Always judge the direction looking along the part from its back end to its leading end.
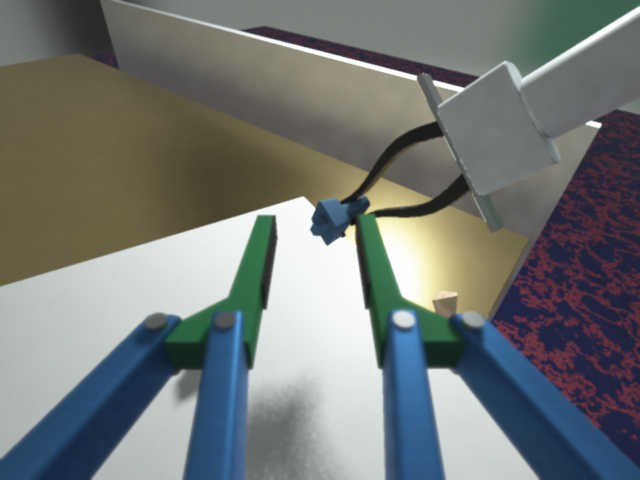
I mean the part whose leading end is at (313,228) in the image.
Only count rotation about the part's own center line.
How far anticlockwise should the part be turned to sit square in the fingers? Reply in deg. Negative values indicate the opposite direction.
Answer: +14
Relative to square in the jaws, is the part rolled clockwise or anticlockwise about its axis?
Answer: clockwise
